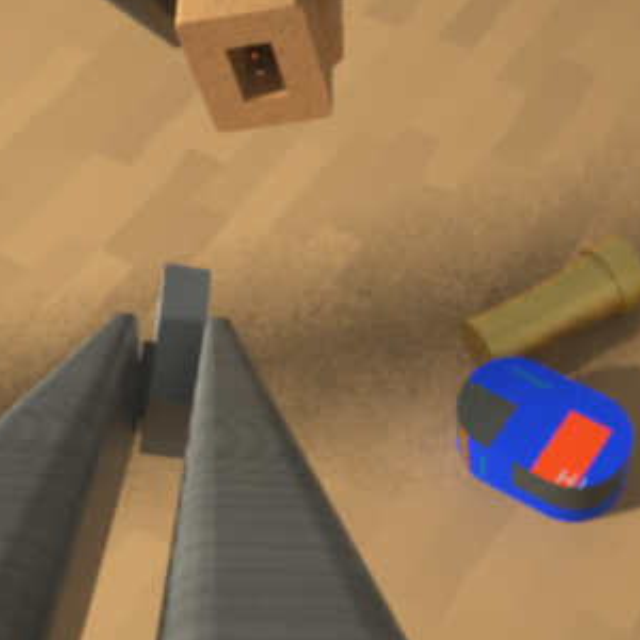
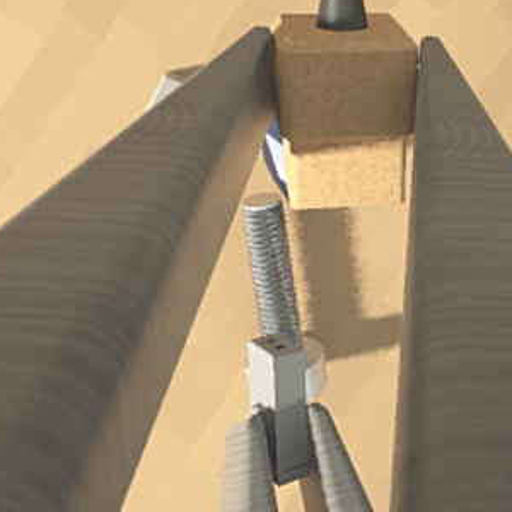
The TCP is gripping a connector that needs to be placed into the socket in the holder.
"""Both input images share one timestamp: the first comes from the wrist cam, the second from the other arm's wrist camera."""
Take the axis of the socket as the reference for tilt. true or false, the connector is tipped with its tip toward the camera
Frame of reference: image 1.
false

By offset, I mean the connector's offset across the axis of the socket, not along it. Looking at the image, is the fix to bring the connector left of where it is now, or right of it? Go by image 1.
The fix is to bring it right.

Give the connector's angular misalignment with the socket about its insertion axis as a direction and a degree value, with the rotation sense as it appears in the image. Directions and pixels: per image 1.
clockwise 24 deg

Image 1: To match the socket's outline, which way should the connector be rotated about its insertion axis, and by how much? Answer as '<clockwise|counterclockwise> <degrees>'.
counterclockwise 24

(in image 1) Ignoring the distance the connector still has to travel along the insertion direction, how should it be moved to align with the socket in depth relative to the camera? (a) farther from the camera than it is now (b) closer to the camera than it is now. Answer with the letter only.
b

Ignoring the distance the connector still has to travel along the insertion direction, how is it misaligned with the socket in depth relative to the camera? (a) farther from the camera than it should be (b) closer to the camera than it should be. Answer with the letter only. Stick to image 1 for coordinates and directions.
a

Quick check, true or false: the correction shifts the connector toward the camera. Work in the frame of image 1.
True

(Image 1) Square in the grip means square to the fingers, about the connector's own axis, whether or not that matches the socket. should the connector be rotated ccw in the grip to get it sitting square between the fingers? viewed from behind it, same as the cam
yes
